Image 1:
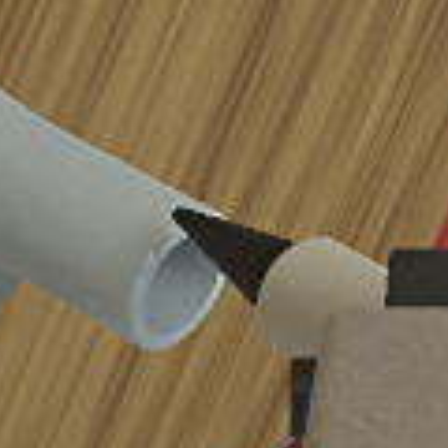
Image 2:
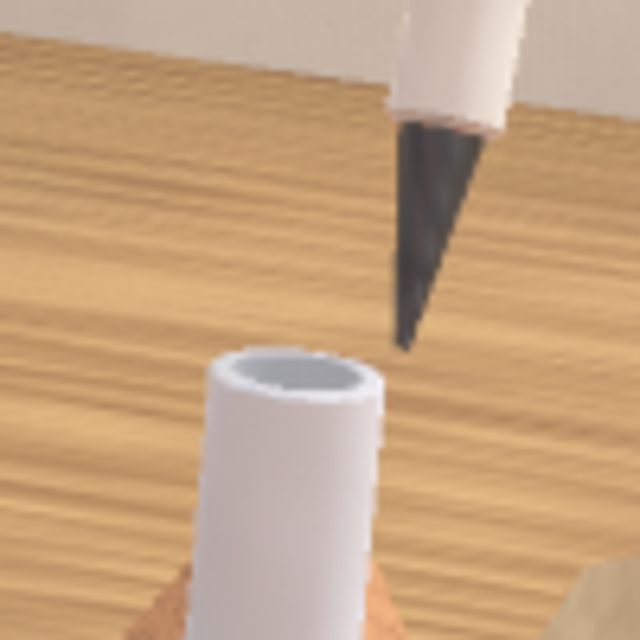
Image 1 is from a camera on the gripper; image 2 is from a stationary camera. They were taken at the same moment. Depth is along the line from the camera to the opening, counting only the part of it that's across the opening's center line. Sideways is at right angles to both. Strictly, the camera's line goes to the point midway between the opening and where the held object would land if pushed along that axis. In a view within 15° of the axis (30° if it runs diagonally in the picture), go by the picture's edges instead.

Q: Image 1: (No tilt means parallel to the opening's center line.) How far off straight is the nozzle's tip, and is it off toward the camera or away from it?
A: 20°, away from the camera
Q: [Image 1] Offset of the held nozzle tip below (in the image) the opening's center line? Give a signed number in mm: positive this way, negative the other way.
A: -6
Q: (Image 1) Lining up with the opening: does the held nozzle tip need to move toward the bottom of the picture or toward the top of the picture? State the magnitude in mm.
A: 6 mm down
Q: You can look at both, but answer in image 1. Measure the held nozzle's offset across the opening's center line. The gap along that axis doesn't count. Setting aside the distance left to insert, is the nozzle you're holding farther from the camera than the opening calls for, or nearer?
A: Nearer
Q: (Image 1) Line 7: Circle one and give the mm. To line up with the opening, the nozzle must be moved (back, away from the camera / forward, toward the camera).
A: Back, away from the camera, 11 mm
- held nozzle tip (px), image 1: [179, 214]
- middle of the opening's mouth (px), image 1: [184, 282]
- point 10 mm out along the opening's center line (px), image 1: [252, 320]
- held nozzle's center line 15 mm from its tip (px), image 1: [257, 263]
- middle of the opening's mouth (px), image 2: [297, 372]
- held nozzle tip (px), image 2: [401, 349]
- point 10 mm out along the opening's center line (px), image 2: [306, 275]
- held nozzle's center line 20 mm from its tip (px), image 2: [437, 155]
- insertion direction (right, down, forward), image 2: [-0.07, 0.97, 0.21]
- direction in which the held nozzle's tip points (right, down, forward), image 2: [-0.20, 0.97, -0.11]
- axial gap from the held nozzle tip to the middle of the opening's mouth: 1 mm
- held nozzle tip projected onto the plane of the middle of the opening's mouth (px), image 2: [399, 363]
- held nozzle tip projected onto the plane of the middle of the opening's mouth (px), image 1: [169, 208]
